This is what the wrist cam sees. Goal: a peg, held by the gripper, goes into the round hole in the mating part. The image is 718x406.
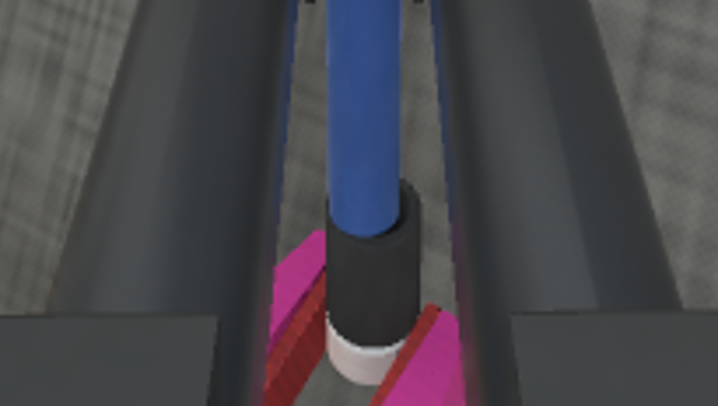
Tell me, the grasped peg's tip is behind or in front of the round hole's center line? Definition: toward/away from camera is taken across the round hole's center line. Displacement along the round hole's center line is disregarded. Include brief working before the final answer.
Tip at (364, 206), round hole at (373, 206)
Gap along the axis ≈ 7.9 mm
Pushed straight in, it lands at (364, 258)
Its miss has a component of 52.1 px toward the viewer
Scale that way ≈ 6.82 px/mm
Offset = 52.1 / 6.82 = 7.6 mm
Answer: in front
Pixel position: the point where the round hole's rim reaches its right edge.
(410, 206)
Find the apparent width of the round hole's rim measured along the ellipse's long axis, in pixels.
74
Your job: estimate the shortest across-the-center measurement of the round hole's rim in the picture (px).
60
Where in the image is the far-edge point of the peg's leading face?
(364, 178)
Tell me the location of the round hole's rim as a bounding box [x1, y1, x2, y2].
[336, 177, 410, 237]
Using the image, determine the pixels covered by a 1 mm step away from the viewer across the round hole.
6.5
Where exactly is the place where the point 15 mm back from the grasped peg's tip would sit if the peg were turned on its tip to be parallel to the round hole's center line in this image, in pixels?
(364, 102)
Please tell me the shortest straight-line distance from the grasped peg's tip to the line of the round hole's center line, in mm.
7.7
